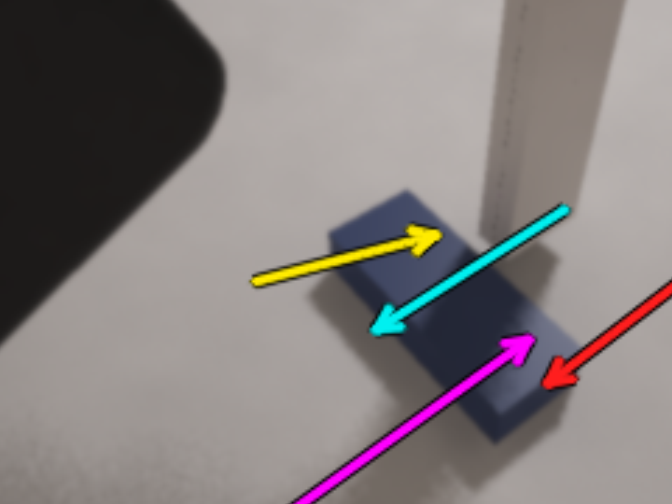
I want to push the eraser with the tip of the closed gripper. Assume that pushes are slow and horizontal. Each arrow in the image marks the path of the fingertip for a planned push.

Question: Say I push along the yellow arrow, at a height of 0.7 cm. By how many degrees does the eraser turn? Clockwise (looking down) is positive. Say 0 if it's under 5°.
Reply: 49
